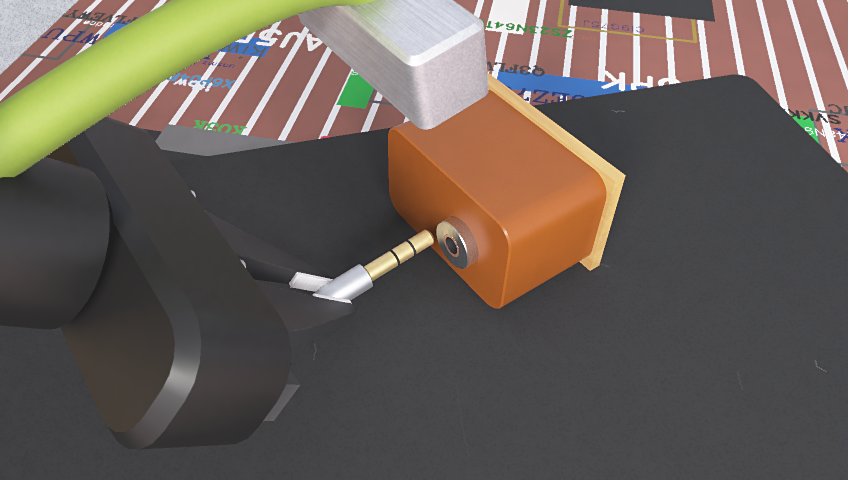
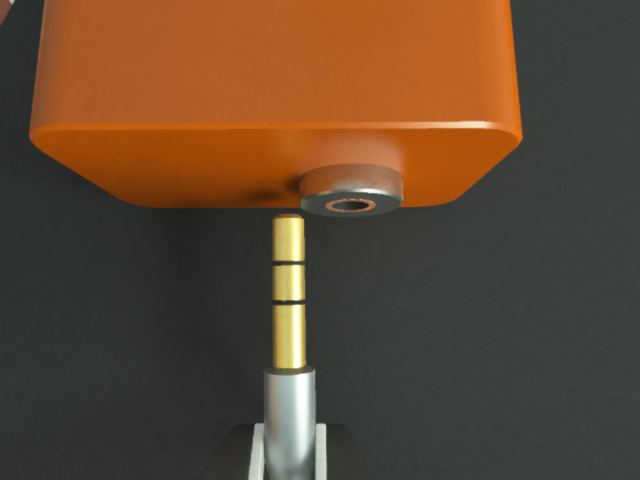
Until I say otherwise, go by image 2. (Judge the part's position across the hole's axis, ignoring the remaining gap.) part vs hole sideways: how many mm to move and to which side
12.1 mm, right
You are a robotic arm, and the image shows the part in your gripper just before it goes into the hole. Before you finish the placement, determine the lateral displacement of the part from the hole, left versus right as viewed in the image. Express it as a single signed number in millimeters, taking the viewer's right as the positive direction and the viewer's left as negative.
-12.1 mm
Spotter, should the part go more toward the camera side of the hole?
Yes
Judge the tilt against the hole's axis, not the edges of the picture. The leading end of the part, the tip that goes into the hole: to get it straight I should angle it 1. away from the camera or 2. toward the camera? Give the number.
1
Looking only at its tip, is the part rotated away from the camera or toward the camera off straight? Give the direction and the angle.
Toward the camera, 6°
